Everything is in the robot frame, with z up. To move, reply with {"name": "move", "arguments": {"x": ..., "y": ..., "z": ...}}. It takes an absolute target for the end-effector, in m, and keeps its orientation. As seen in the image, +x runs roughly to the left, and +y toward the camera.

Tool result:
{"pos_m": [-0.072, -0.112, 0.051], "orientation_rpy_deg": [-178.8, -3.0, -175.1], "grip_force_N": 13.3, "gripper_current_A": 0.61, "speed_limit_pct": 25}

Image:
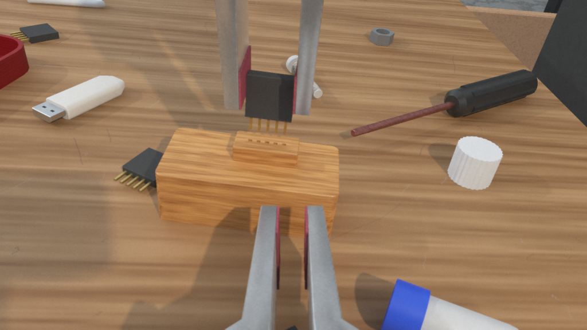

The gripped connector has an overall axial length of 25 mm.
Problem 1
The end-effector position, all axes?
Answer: [-0.072, -0.112, 0.051]

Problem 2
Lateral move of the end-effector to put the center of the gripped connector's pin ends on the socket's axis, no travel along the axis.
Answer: {"name": "move", "arguments": {"x": -0.072, "y": -0.110, "z": 0.051}}
